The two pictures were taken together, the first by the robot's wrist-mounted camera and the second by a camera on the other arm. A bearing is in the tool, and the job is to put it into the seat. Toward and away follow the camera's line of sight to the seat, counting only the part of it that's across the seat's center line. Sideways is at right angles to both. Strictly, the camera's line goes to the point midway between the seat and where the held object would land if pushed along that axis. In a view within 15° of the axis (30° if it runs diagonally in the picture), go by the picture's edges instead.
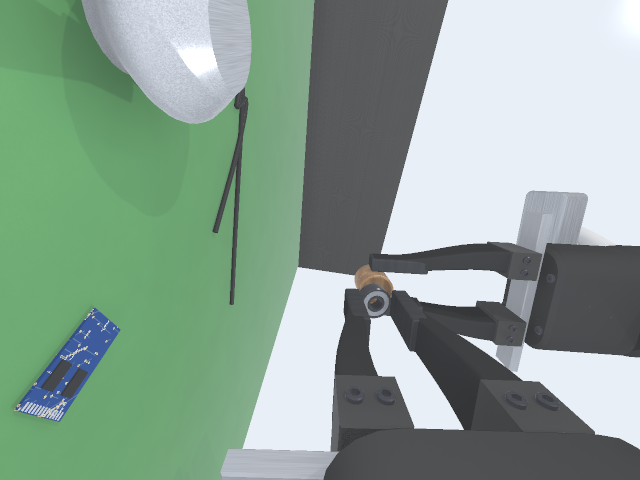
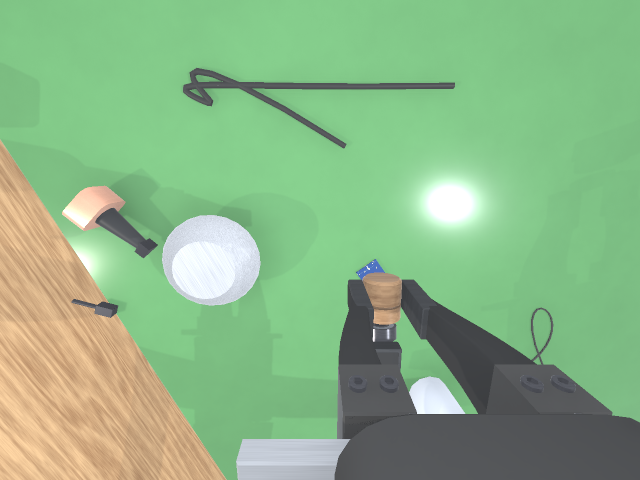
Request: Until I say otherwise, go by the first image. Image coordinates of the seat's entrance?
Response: (376, 291)
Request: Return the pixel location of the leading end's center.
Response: (371, 298)
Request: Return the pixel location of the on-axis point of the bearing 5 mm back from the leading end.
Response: (374, 301)
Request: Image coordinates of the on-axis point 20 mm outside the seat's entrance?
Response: (383, 305)
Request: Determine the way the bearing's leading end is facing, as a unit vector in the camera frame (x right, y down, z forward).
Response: [-0.15, -0.24, 0.96]
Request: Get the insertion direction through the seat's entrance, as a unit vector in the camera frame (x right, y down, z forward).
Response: [-0.01, -0.21, 0.98]
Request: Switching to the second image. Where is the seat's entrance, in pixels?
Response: (380, 316)
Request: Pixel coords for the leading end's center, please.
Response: (380, 324)
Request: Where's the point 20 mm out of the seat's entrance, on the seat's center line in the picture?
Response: (379, 346)
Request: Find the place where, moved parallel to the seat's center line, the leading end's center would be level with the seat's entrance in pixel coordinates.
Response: (380, 312)
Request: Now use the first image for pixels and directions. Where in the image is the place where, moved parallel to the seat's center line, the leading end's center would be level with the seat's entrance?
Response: (369, 293)
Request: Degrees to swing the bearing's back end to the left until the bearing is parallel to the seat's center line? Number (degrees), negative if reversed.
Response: 7
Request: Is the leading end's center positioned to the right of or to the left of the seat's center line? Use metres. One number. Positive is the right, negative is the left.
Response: -0.0044
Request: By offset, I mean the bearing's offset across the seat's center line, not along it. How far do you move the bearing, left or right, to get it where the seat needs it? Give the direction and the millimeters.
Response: 4.4 mm right
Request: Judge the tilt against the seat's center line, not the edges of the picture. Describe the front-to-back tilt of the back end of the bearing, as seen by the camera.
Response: Leaning away from the camera
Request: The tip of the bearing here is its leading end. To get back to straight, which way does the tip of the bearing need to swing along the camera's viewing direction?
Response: Away from the camera
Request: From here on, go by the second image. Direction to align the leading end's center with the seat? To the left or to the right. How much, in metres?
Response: 0.0000 m
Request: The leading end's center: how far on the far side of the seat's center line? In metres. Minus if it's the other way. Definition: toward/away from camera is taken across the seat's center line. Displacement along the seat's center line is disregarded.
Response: 0.0046
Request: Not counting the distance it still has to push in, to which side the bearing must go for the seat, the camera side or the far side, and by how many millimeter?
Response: To the camera side, 4.6 mm.
